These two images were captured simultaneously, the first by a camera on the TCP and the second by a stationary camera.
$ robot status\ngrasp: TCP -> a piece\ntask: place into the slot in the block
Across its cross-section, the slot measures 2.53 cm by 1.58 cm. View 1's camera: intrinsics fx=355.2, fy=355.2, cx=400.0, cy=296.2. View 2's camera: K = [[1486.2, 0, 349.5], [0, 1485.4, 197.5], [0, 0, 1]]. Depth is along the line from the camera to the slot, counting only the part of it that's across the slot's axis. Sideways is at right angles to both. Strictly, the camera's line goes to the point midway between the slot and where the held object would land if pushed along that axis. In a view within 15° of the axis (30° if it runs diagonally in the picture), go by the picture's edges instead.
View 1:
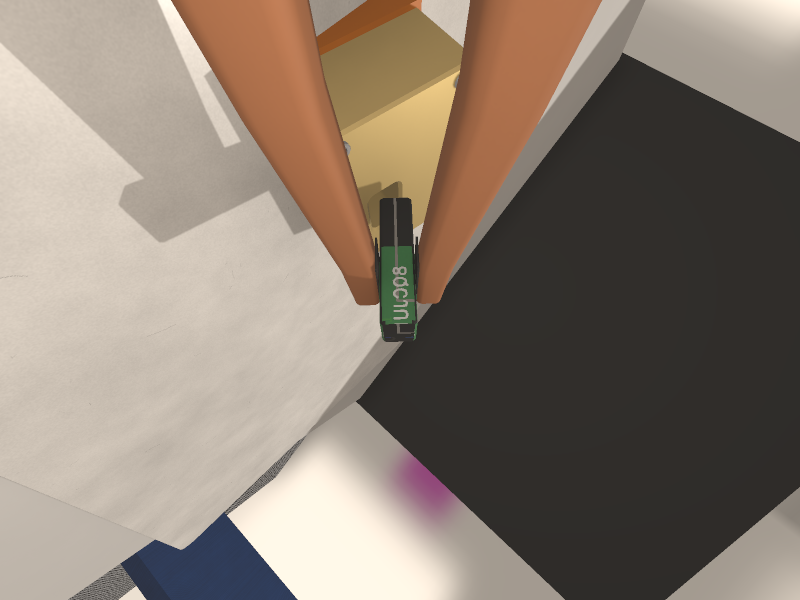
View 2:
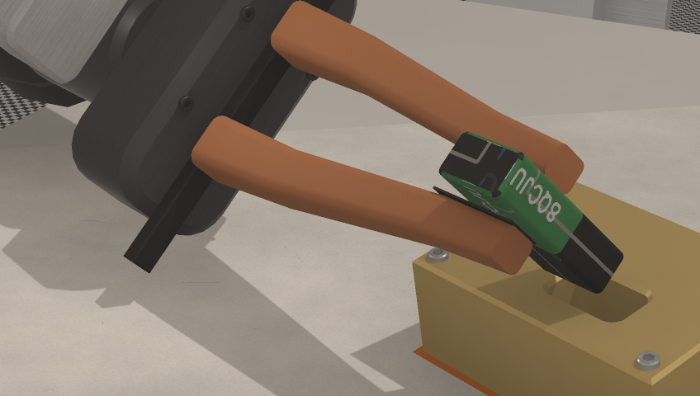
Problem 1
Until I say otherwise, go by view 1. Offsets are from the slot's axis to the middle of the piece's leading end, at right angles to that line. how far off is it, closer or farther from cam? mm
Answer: closer, 4 mm

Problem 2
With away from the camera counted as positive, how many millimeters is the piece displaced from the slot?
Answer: -4 mm

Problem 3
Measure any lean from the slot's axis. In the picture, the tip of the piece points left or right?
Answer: right

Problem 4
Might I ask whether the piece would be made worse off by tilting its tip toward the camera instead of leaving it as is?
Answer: No
